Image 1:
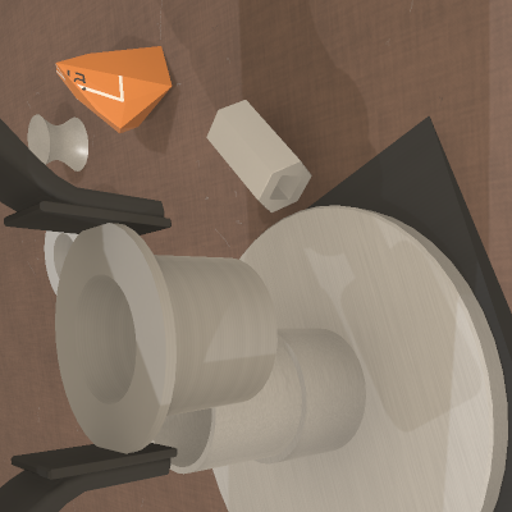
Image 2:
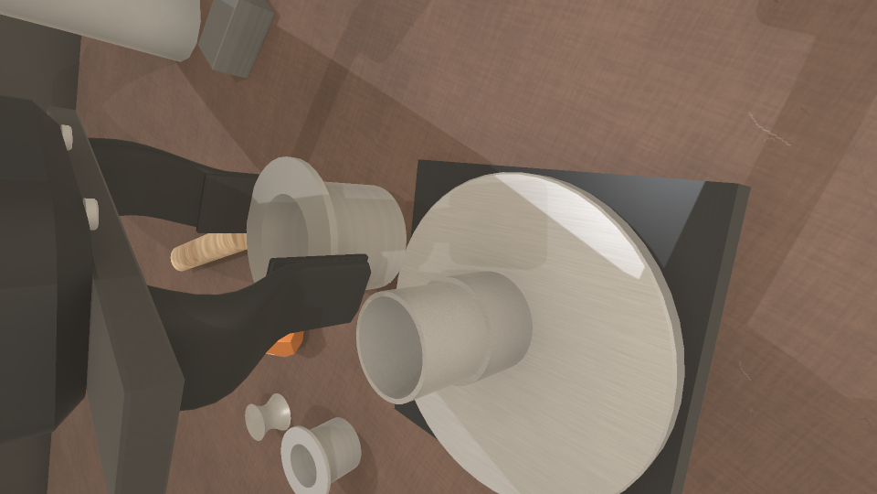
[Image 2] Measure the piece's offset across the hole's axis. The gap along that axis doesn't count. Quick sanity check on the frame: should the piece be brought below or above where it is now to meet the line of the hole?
Below
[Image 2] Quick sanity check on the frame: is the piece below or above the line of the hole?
Above
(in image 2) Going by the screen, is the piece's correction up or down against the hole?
The correction is down on the screen.
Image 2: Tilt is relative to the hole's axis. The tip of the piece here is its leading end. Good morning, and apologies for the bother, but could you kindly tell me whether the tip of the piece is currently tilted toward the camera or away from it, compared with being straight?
Away
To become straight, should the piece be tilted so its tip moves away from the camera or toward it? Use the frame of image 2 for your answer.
It should be tilted so its tip moves toward the camera.
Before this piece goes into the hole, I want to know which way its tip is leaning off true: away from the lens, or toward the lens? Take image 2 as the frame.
Away from the lens
